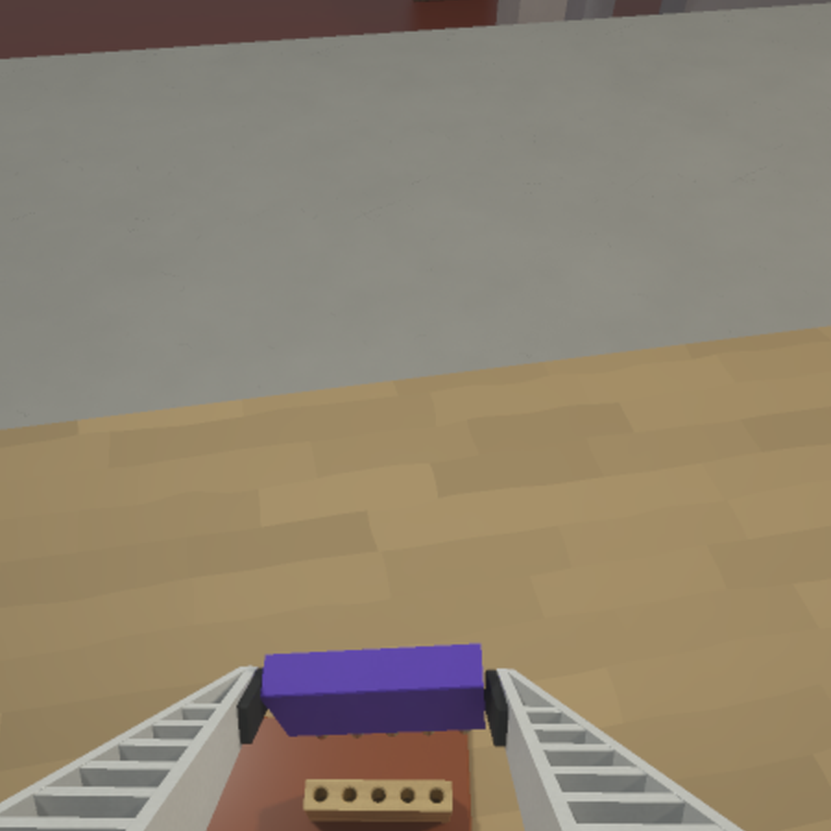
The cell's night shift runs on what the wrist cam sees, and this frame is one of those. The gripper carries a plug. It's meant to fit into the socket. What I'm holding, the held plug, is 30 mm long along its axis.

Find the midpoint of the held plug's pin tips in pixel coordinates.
(392, 730)
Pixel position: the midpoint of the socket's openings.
(378, 795)
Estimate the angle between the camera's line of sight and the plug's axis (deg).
23 degrees
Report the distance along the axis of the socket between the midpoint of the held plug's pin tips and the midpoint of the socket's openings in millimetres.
40.5 mm
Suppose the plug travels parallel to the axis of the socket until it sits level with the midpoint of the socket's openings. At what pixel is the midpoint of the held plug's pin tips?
(394, 785)
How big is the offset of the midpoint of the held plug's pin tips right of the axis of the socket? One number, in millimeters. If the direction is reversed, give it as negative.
4.6
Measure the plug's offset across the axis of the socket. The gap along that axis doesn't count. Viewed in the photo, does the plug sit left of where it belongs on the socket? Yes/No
No
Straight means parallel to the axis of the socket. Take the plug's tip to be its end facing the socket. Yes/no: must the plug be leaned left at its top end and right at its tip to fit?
no
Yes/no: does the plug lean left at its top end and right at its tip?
yes
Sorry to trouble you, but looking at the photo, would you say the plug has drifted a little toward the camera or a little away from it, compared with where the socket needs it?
away
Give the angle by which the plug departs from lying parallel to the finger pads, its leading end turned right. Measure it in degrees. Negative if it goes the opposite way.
7
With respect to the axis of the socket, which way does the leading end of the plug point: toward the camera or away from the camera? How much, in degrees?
Toward, 1 degree
